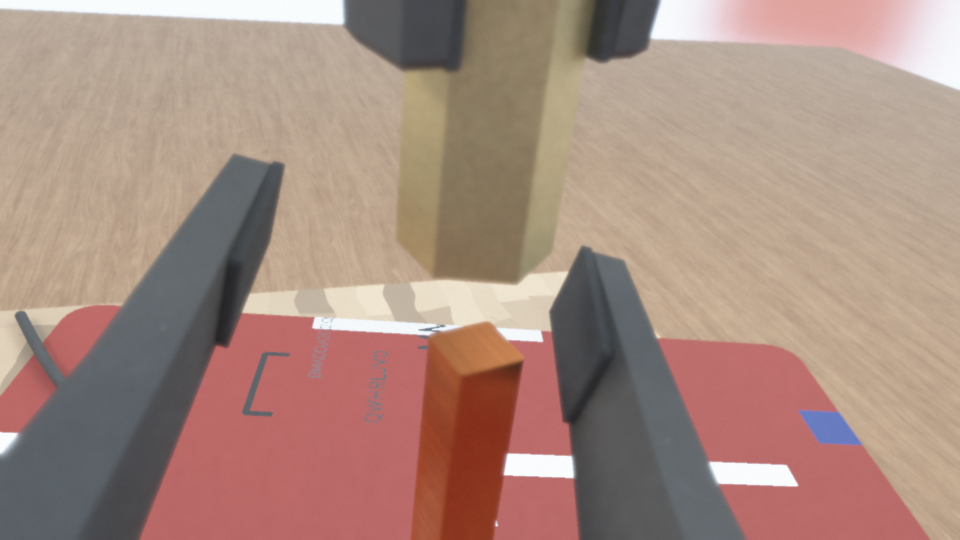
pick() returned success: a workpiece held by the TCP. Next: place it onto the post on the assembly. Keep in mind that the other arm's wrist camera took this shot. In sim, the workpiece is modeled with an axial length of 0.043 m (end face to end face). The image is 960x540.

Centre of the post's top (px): (475, 346)
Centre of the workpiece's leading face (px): (474, 247)
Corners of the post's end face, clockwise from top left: (426, 334), (489, 320), (526, 359), (460, 376)
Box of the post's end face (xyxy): [426, 320, 526, 376]
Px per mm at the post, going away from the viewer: 3.3
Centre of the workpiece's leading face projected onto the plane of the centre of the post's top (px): (463, 339)
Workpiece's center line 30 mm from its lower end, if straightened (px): (496, 63)

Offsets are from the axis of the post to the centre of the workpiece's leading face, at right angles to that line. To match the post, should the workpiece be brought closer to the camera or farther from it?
Closer

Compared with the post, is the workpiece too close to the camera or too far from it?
Too far

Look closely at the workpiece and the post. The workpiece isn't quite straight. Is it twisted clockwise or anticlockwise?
anticlockwise

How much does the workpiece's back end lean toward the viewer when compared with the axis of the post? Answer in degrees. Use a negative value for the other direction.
1
